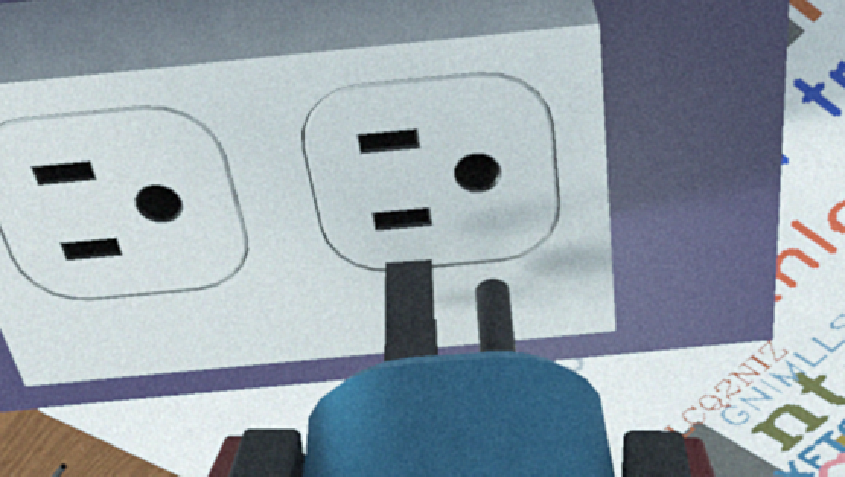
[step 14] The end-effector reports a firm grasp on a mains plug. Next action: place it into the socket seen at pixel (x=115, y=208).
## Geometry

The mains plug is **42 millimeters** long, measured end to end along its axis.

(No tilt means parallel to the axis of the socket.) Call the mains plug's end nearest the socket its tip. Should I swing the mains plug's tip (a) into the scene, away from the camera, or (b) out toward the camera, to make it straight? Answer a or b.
a
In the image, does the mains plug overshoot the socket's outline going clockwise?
Yes.
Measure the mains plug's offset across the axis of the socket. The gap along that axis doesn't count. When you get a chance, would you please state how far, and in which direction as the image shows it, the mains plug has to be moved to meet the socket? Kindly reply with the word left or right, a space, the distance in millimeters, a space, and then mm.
left 46.2 mm
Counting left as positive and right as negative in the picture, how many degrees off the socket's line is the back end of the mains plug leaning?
-6°
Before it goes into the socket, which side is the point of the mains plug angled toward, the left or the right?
It's angled toward the left.
